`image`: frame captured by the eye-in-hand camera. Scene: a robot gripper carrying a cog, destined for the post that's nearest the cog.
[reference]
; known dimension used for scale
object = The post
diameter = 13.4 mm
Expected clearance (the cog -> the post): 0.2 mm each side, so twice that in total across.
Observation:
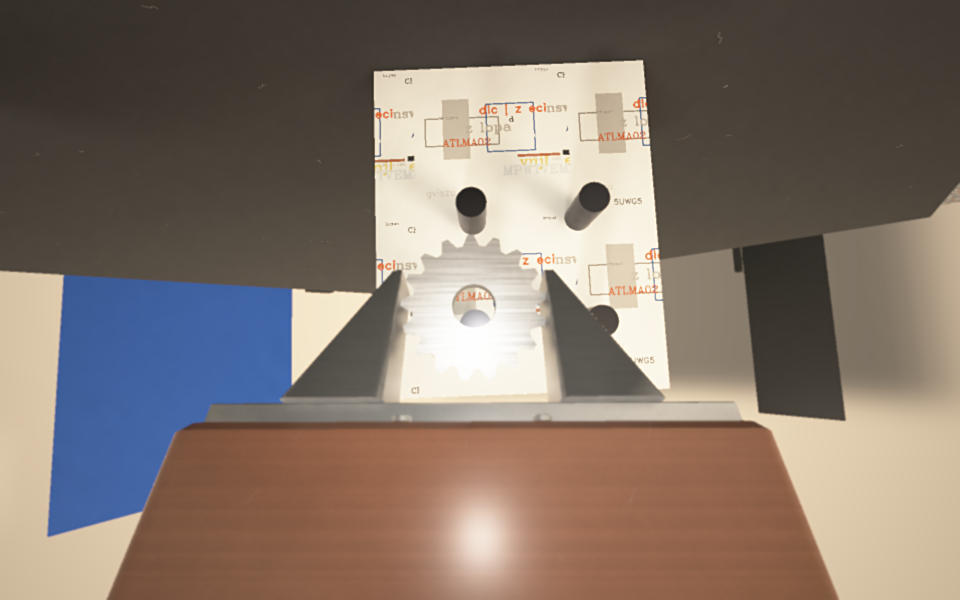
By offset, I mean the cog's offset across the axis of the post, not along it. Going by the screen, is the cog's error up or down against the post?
The error is up on the screen.
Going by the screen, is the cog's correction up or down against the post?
The correction is down on the screen.
